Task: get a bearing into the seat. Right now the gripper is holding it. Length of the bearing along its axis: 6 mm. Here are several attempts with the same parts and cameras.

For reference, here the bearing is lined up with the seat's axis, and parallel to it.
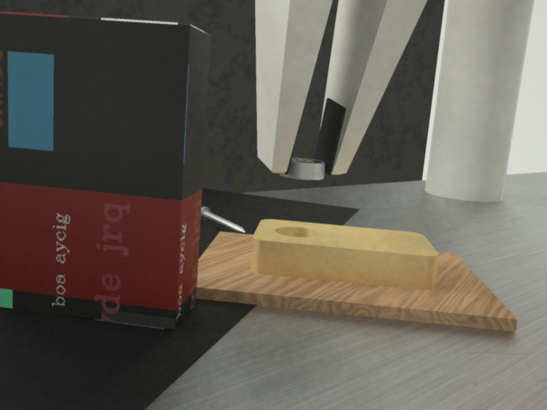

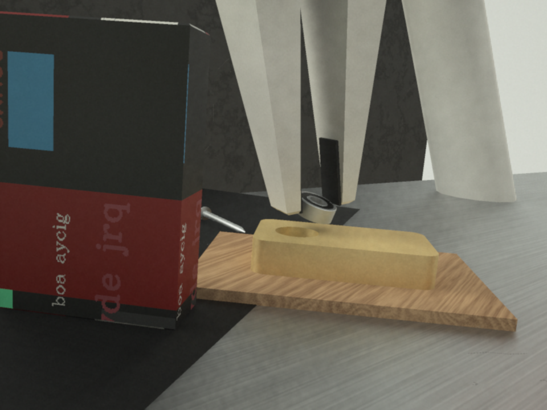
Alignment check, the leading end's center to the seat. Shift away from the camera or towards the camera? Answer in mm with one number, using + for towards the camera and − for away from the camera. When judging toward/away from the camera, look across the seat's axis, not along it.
12
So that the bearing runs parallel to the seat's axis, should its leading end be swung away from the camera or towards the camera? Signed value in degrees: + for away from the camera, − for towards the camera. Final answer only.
-8.9
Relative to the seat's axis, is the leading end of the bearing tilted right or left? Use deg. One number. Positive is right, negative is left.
-16.4
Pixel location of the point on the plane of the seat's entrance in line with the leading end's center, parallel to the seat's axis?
(310, 226)

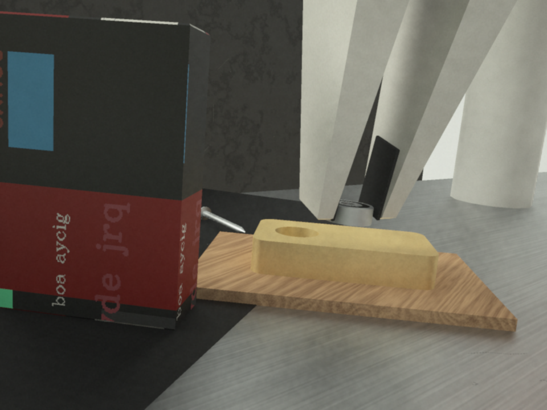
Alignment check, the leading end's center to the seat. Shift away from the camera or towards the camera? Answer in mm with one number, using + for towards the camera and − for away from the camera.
-20
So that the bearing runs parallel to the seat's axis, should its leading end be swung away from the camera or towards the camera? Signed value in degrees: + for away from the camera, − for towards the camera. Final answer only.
1.5
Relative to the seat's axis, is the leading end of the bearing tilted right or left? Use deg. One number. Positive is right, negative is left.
-2.2
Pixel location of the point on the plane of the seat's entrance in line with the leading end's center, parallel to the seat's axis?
(344, 248)
